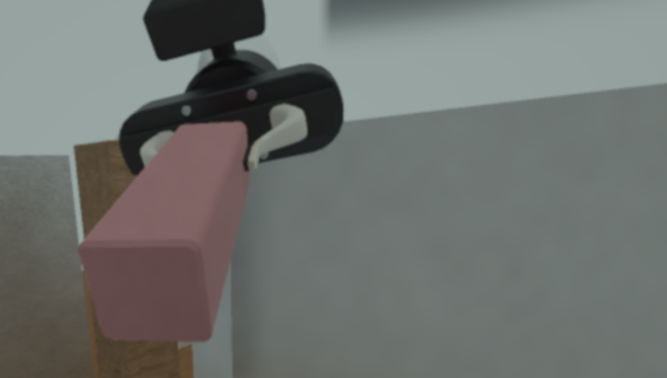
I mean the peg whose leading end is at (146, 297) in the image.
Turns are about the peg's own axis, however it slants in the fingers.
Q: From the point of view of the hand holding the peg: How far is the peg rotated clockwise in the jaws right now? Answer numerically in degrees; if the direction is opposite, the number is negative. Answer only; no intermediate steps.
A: -9
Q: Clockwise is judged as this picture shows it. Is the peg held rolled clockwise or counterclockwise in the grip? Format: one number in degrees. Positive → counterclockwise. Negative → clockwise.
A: -9
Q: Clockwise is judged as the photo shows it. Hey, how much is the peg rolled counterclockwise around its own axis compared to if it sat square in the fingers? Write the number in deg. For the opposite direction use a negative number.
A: -9
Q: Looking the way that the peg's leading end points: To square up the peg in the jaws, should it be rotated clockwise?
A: yes
